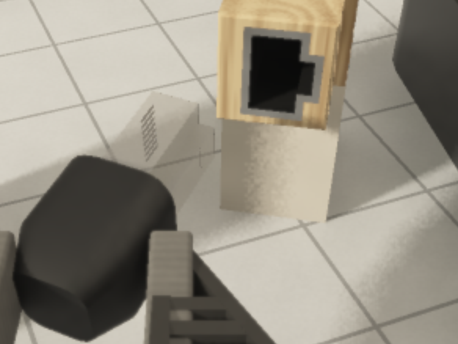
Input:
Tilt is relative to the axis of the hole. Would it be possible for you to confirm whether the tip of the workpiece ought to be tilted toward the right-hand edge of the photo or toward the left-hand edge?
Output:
It ought to be tilted toward the left-hand edge.
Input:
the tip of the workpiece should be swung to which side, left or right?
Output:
left
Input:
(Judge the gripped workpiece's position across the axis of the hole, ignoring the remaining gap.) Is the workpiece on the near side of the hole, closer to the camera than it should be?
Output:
No
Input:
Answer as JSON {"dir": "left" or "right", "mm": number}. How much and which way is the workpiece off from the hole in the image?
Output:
{"dir": "left", "mm": 10.5}
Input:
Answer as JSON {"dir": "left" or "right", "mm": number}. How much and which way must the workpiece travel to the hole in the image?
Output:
{"dir": "right", "mm": 10.5}
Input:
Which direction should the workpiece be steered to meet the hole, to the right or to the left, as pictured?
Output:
It should be steered to the right.
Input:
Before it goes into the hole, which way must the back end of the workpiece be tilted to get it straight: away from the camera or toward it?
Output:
The back end must be tilted 9.2° toward the camera.
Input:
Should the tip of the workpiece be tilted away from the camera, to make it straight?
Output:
Yes
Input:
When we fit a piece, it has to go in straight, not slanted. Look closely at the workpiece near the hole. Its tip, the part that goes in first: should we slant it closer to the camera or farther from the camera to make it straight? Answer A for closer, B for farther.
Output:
B
